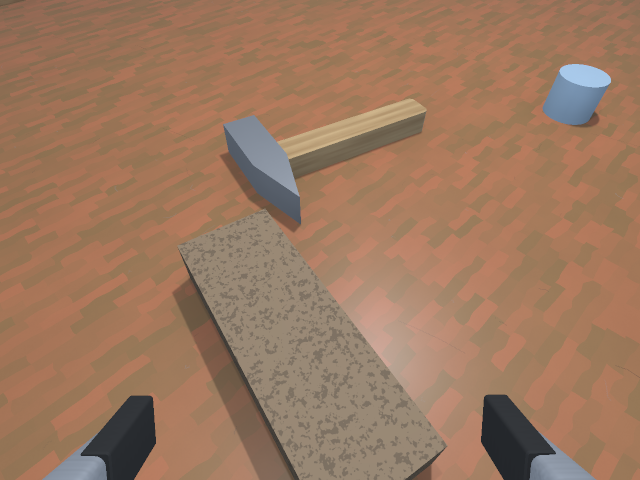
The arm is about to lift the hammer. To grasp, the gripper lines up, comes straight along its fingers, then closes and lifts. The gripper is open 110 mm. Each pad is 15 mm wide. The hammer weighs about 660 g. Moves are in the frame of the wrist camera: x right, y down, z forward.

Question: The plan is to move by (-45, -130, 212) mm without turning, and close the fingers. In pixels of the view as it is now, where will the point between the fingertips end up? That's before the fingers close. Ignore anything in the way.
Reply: (267, 159)

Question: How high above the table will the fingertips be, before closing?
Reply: 12 mm

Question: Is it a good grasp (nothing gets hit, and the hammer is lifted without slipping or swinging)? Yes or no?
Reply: Yes

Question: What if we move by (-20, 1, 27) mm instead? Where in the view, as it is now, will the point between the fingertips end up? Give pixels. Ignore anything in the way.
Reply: (269, 391)

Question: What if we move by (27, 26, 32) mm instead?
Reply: (382, 448)
